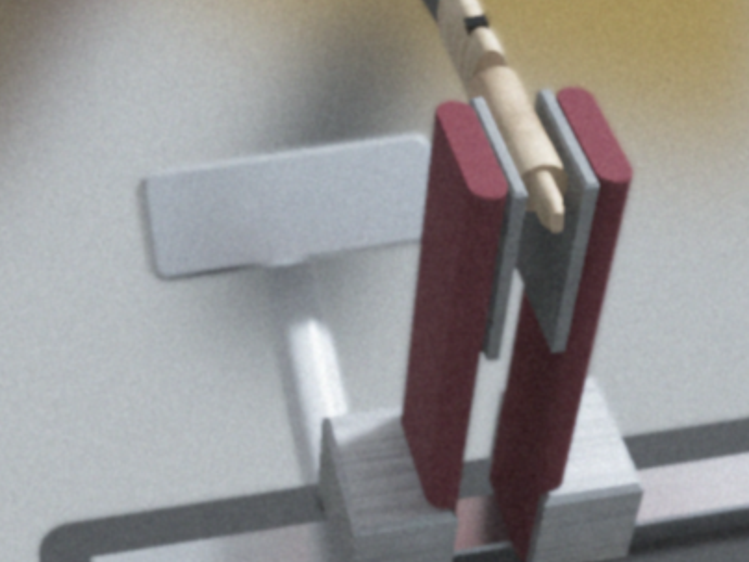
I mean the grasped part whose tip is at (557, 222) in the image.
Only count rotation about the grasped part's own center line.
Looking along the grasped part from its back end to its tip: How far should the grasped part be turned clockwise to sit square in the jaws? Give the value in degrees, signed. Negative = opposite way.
-9
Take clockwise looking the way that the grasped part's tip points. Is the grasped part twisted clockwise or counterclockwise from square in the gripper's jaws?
clockwise
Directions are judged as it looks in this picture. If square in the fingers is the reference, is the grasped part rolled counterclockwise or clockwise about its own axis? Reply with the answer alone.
counterclockwise
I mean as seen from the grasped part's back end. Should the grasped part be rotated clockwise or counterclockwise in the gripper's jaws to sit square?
counterclockwise
